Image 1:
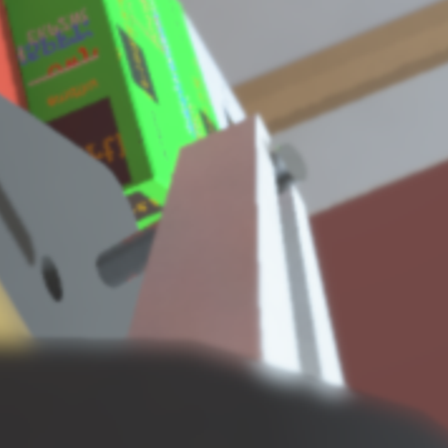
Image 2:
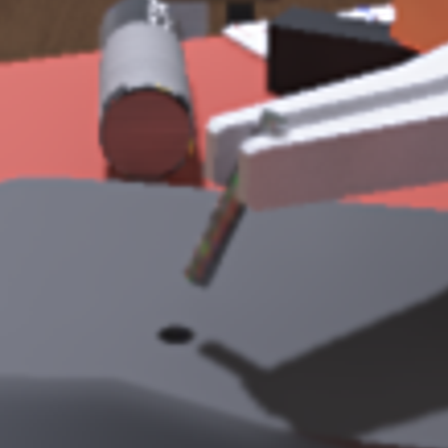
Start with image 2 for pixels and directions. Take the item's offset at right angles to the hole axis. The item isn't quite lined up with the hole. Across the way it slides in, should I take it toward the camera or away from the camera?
toward
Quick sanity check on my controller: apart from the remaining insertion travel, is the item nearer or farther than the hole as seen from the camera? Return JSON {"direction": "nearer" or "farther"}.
{"direction": "farther"}
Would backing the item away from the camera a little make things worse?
Yes
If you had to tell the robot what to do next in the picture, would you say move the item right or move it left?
I'd say move it left.
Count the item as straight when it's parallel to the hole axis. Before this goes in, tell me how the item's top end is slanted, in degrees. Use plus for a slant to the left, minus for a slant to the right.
-23°
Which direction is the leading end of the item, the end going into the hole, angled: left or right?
left
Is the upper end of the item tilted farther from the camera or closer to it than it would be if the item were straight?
closer
